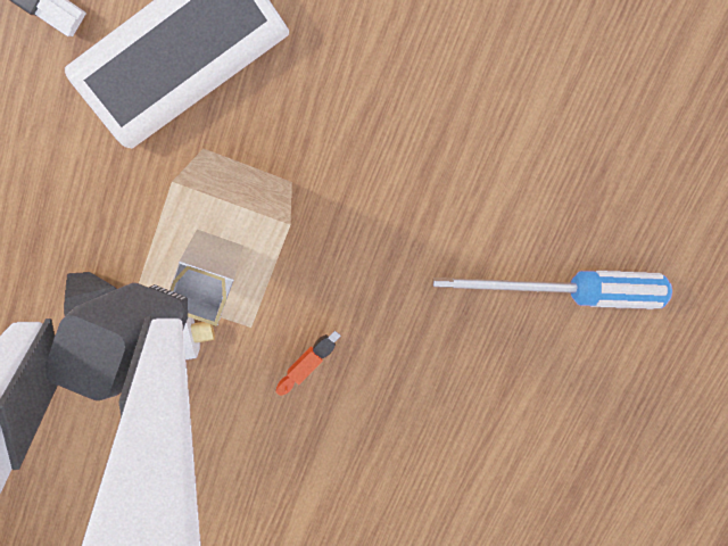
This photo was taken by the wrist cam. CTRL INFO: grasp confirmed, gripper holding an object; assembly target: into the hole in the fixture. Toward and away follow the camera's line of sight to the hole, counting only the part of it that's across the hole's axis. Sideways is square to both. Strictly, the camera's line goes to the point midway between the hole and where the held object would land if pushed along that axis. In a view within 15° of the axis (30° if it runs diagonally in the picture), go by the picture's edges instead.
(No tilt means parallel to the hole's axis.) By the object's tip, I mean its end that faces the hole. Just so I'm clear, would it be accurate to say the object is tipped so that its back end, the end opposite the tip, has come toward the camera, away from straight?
Yes
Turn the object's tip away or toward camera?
toward
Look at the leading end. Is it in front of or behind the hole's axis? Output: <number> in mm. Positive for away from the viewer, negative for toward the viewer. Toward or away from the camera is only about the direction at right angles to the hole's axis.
+4.0
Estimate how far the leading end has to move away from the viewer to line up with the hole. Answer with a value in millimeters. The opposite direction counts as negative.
-4.0
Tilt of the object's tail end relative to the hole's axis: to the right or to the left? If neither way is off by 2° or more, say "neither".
Left
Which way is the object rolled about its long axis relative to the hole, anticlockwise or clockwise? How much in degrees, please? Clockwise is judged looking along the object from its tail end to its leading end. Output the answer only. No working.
0.1° clockwise
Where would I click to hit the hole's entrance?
(198, 294)
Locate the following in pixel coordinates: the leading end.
(163, 311)
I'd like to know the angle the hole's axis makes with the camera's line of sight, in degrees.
21.6
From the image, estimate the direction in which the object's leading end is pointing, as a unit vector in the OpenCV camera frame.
[0.07, -0.16, 0.99]
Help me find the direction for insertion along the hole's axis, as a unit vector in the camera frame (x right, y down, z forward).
[-0.09, -0.31, 0.95]
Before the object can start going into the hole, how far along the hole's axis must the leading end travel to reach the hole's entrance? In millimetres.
12.5 mm
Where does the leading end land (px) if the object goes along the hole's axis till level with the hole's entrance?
(171, 296)
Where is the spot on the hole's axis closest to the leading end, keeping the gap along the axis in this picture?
(192, 309)
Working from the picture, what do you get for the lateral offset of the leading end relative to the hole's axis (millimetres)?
8.1
